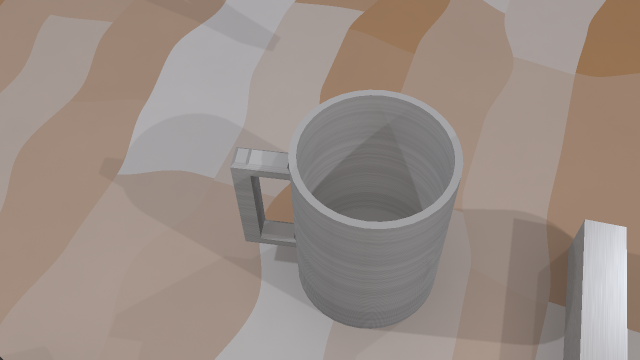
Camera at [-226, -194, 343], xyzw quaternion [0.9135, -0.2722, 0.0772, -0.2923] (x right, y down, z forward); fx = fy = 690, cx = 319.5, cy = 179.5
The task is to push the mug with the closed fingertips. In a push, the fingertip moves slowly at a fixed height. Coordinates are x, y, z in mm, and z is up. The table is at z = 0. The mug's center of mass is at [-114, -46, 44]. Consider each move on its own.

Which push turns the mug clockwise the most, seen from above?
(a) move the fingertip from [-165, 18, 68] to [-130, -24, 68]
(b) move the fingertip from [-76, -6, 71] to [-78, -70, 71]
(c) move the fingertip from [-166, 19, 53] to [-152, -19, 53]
(b)

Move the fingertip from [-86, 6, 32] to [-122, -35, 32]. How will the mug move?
It slides, and turns counterclockwise by about 15° (seen from above).
